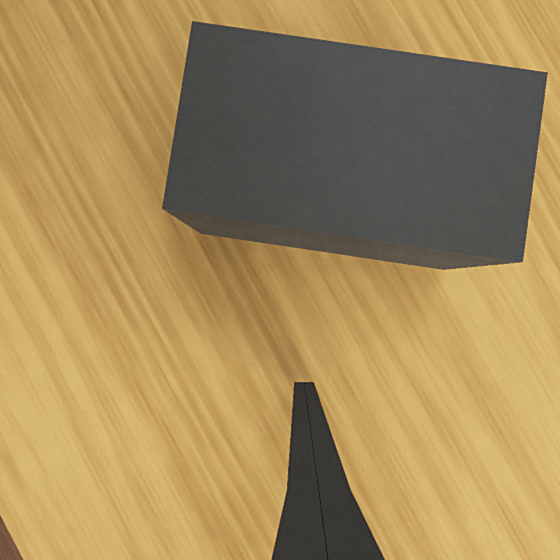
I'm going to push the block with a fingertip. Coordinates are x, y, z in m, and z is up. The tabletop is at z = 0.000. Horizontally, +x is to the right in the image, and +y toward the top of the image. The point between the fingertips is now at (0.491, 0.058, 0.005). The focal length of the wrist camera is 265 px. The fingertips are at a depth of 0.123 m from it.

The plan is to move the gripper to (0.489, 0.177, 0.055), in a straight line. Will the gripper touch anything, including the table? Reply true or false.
true

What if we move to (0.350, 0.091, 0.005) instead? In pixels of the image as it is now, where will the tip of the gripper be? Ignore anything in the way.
(0, 316)

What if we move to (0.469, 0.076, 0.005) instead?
(256, 347)

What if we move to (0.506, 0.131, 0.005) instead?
(333, 228)

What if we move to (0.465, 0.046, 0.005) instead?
(246, 413)

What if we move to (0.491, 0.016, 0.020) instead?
(306, 506)
